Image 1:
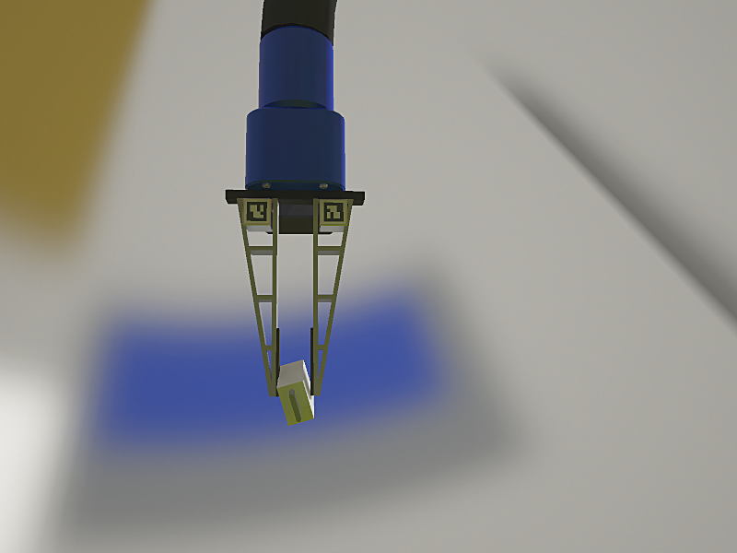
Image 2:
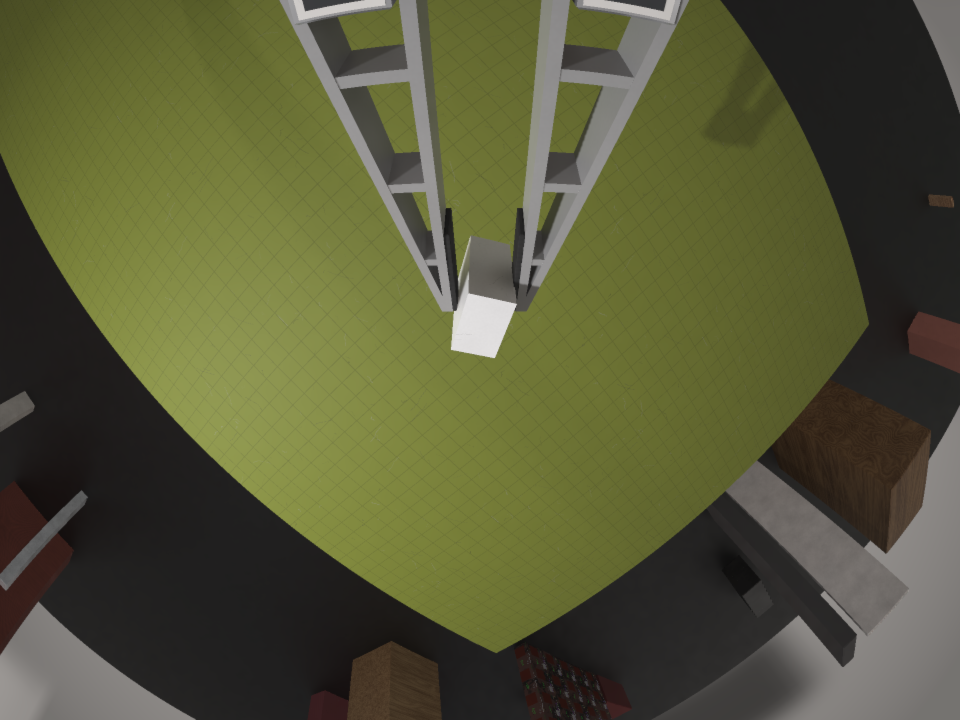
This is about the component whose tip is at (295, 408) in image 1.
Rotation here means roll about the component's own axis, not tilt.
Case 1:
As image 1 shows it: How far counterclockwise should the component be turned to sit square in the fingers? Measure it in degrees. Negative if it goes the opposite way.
-15

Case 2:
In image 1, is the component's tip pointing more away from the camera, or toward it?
toward

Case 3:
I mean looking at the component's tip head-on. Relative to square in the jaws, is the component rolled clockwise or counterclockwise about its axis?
counterclockwise

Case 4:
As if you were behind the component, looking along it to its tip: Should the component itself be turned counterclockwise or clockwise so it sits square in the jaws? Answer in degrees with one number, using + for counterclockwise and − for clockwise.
15

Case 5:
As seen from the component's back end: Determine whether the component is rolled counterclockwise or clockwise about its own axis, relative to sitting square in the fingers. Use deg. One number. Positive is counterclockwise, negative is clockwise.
-15

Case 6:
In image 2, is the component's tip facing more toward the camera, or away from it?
away
